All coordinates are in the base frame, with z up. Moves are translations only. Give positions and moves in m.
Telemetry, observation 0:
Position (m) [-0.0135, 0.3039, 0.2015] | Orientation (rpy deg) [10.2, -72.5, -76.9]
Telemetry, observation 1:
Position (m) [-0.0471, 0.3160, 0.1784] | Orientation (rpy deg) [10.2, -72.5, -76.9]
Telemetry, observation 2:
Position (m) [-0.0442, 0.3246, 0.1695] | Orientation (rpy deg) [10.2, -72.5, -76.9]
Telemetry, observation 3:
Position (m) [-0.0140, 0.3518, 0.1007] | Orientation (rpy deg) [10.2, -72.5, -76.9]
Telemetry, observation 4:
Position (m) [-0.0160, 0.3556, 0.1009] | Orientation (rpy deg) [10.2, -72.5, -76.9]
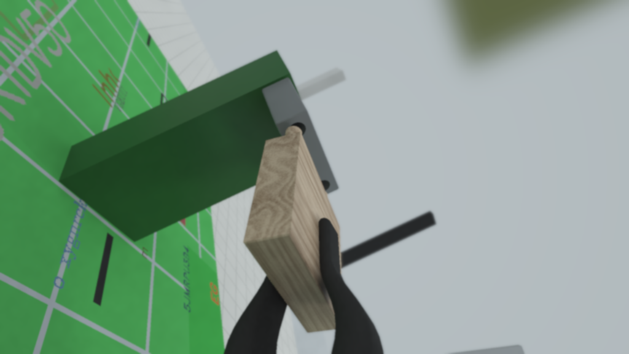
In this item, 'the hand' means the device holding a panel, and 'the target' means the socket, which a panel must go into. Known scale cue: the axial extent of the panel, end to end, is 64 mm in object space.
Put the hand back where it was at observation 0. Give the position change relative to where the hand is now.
[0.0025, -0.0517, 0.1006]
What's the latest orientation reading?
[10.2, -72.5, -76.9]
